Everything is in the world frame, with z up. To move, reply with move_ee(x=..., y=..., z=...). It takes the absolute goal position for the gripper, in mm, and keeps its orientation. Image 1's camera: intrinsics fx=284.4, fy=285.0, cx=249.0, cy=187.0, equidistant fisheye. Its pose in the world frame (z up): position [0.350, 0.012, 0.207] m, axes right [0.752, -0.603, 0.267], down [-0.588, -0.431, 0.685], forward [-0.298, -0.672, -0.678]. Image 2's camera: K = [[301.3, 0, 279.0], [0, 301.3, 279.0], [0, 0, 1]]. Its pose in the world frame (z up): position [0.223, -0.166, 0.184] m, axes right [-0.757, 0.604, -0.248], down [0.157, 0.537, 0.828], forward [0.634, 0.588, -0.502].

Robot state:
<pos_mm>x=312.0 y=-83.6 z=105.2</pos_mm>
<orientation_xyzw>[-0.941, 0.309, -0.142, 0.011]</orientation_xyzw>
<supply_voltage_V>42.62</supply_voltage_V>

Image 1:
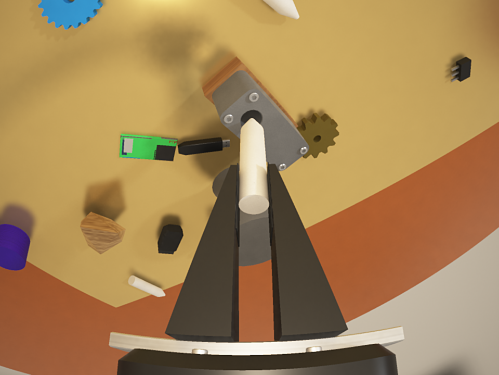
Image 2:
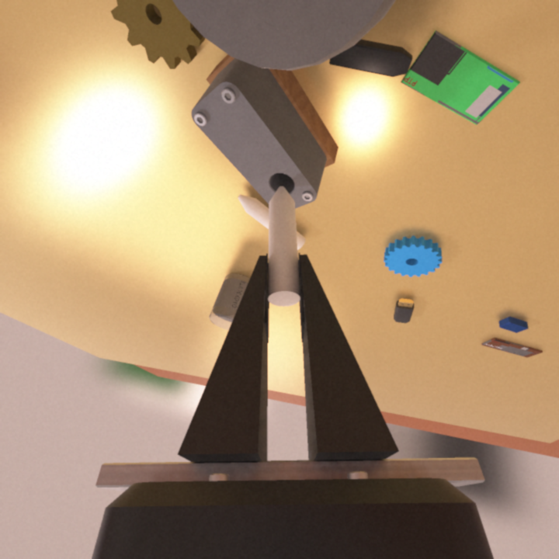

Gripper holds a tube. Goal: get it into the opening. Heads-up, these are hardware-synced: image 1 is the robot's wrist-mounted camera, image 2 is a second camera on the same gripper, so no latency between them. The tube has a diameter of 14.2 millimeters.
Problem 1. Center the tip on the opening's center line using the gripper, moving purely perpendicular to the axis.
move_ee(x=311.6, y=-84.7, z=105.2)
